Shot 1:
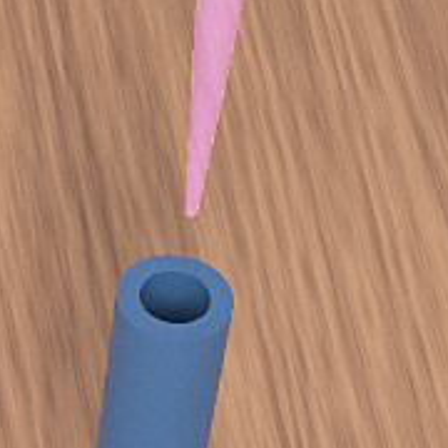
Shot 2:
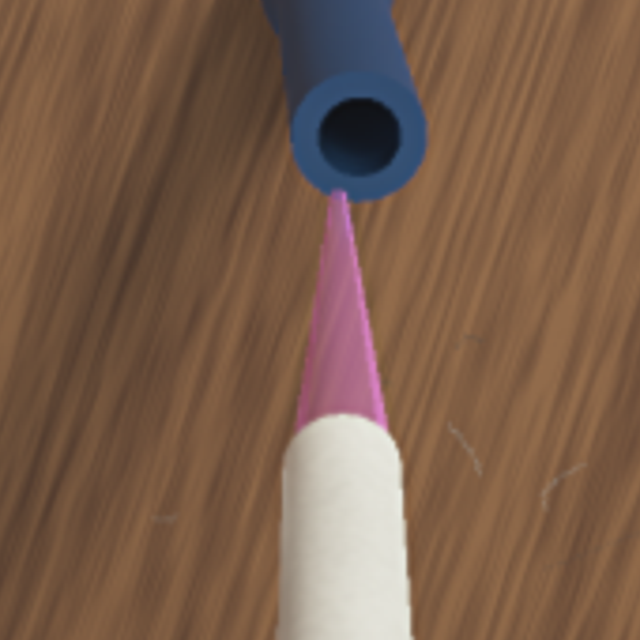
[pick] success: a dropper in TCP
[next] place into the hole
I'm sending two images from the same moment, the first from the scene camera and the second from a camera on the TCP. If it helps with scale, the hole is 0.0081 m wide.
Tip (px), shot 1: (191, 212)
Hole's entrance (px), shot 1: (175, 297)
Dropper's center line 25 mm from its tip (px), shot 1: (216, 27)
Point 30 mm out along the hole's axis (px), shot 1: (206, 101)
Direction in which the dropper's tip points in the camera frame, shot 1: [-0.07, 0.76, 0.65]
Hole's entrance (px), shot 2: (359, 137)
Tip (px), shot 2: (338, 196)
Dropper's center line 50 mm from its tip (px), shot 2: (341, 467)
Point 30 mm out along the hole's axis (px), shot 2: (382, 237)
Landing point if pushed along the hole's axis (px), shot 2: (332, 165)
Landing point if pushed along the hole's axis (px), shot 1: (181, 273)

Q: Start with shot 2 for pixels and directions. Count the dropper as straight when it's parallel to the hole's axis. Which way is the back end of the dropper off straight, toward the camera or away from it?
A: Away from the camera, by 4°.

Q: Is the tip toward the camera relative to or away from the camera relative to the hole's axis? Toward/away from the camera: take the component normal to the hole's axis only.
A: Away

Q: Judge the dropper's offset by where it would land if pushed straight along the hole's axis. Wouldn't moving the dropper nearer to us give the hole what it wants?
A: Yes

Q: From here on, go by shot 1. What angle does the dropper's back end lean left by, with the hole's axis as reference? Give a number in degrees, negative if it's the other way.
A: 1

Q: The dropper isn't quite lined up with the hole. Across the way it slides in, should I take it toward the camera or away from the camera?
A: toward

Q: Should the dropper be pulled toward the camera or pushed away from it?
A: pulled
